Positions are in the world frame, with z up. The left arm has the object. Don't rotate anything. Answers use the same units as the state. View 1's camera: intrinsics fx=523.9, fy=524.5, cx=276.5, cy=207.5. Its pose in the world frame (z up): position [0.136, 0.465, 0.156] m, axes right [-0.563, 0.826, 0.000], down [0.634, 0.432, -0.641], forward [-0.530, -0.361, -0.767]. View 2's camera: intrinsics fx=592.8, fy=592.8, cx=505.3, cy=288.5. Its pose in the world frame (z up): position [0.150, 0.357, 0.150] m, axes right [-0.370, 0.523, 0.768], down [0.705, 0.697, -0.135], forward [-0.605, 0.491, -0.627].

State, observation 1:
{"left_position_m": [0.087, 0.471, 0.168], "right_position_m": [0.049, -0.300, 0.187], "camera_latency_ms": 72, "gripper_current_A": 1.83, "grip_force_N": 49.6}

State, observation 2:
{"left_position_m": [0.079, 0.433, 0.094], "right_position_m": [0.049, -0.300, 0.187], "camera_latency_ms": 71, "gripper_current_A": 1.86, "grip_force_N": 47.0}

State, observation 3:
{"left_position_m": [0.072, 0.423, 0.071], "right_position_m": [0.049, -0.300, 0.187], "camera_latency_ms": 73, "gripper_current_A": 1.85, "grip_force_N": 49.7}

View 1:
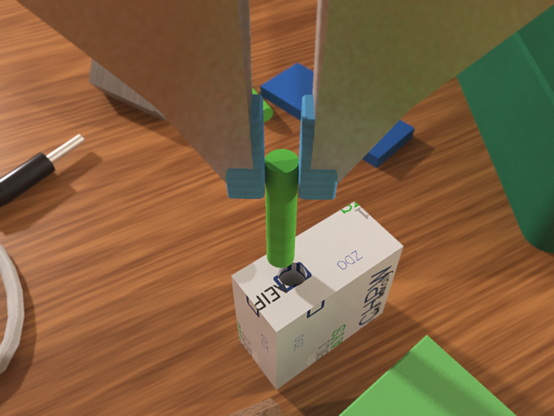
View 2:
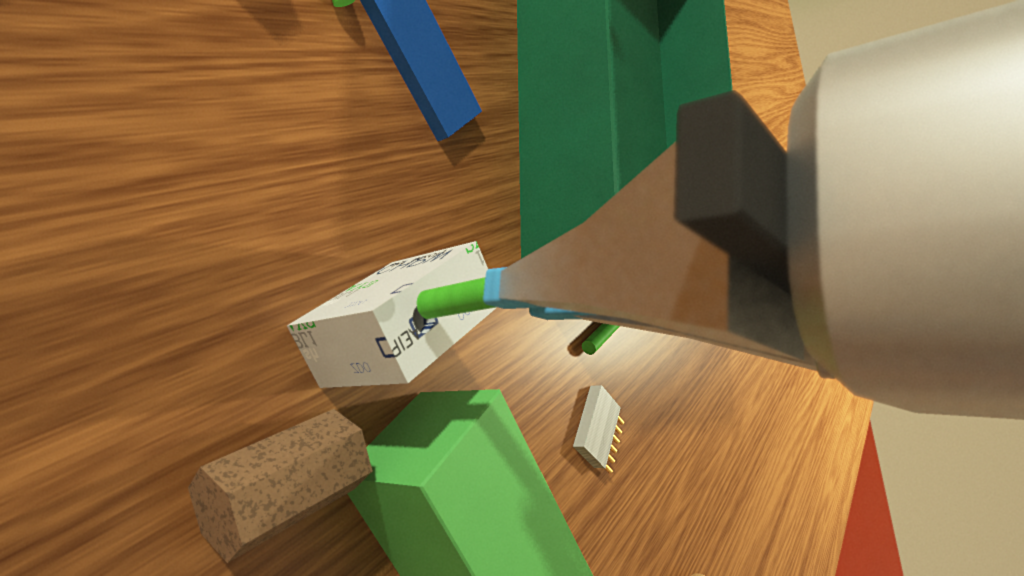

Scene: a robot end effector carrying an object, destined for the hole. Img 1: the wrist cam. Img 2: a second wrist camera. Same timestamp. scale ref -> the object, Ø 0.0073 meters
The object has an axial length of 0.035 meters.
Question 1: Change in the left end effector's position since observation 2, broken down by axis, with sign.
[-0.007, -0.010, -0.023]
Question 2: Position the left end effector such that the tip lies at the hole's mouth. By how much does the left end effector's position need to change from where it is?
[0.000, 0.004, -0.005]
